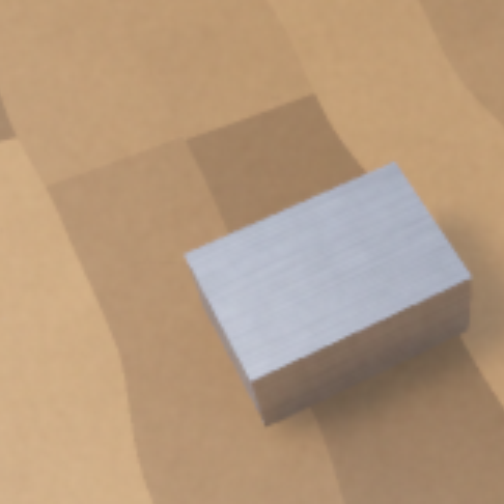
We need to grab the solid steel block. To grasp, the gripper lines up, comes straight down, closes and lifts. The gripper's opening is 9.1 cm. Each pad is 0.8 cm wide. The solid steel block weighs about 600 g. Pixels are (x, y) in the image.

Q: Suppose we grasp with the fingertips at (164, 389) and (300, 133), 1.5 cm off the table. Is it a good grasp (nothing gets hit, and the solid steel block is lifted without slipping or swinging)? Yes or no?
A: No
